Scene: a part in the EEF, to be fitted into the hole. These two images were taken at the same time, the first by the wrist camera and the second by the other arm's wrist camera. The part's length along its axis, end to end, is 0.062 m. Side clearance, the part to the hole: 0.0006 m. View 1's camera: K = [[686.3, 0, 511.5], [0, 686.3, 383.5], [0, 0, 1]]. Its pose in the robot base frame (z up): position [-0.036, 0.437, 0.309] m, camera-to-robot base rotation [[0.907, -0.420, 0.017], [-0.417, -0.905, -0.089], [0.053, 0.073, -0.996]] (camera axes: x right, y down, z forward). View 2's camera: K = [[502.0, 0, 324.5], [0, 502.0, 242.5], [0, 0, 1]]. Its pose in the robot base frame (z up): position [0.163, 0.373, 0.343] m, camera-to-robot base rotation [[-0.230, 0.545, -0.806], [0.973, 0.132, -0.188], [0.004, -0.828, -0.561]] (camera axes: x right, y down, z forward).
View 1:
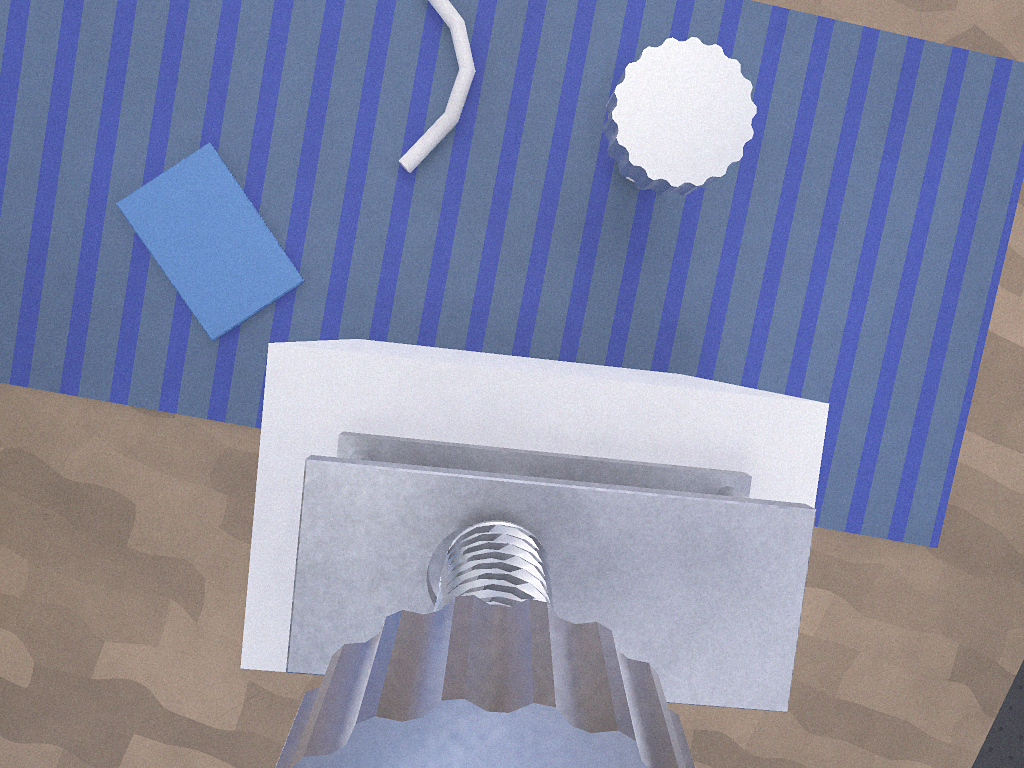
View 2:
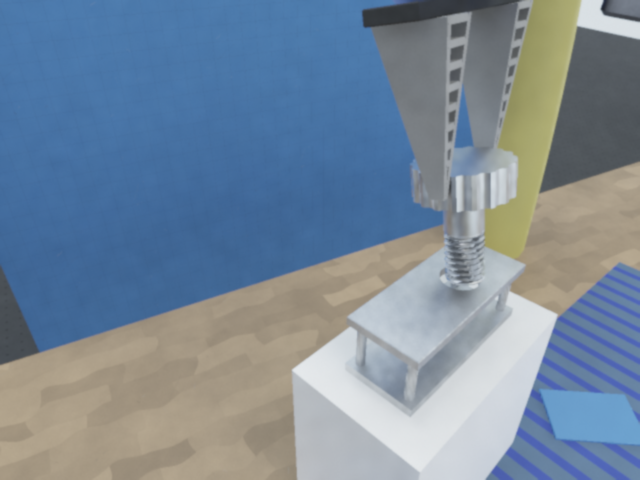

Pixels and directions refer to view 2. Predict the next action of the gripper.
Swing the part's back end 11 degrees to the right and 7 degrees toward the viewer, pivoting on its tip. Shift the part 3 mm to the left and 4 mm away from the viewer. Then slide it straight in.
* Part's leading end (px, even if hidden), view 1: (496, 565)
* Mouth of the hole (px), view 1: (481, 577)
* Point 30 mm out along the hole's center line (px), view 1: (483, 649)
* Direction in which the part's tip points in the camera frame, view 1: [0.00, -0.29, 0.96]
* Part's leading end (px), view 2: (465, 277)
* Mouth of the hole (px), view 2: (459, 277)
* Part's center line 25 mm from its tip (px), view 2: (463, 232)
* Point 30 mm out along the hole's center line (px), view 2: (469, 229)
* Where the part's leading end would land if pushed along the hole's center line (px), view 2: (463, 282)
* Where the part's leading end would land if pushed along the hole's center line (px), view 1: (495, 559)
